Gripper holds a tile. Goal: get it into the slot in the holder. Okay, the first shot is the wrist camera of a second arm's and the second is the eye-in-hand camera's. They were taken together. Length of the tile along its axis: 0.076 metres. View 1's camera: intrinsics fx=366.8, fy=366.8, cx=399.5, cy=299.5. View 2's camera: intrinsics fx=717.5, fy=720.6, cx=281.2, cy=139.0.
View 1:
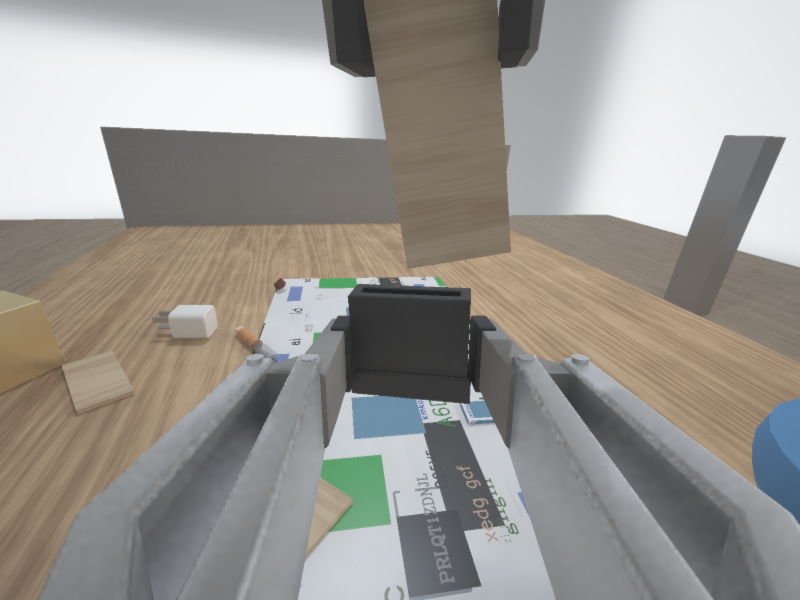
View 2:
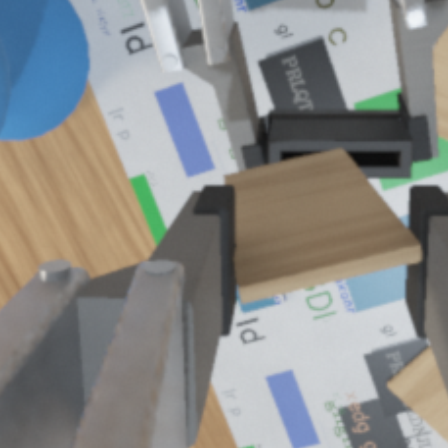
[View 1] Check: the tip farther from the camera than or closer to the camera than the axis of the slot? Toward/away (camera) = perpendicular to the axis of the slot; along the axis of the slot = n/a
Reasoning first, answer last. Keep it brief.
View 1: tip at (458, 259), slot at (410, 291)
View 2: tip at (284, 166), slot at (340, 159)
Let g be the gap along the axis, d the offset away from view 1's camera, and s the offset to the right in view 1
s ≈ 16.9 mm
In view 1 it looks 10.6 mm out along the axis: 0.93 g + 0.37 d - 0.03 s = 10.6
In view 2 it looks -1.4 mm out along the axis: 0.26 g + 0.96 d - 0.13 s = -1.4
Solving: g = 13.0 mm, d = -2.7 mm
Answer: Closer
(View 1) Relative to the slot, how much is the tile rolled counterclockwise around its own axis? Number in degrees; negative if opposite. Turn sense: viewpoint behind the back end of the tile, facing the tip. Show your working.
Across its tip, its midline runs from (407, 267) to (509, 251)
Matched to the slot, that would run from (408, 264) to (511, 253)
So it's rolled about 11° counterclockwise
Answer: 11
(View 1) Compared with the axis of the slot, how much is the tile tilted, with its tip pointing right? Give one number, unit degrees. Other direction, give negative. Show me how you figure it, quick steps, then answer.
Tip at (458, 259)
50 mm back along its center line: (440, 96)
If it were straight, that would be at (463, 93)
The difference has a component of 23.5 px left
At about 3.47 px/mm, that's 23.5 / 3.47 = 6.8 mm
Its back end leans asin(6.8 / 50) = 8° that way, so its tip points right
Answer: 8
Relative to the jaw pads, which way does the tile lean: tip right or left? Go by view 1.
Right
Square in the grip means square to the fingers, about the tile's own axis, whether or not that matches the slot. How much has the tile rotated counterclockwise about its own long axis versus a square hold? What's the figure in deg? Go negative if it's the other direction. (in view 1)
11
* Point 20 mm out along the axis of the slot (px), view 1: (408, 238)
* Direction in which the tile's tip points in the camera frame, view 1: [0.16, 0.92, 0.37]
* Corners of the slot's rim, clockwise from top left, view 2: (280, 151), (400, 151), (400, 167), (280, 166)
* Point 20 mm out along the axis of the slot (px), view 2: (344, 177)
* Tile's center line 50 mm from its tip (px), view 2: (310, 226)
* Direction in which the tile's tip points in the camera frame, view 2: [-0.11, -0.23, 0.97]
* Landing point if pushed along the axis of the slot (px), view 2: (284, 155)
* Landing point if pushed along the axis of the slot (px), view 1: (456, 294)
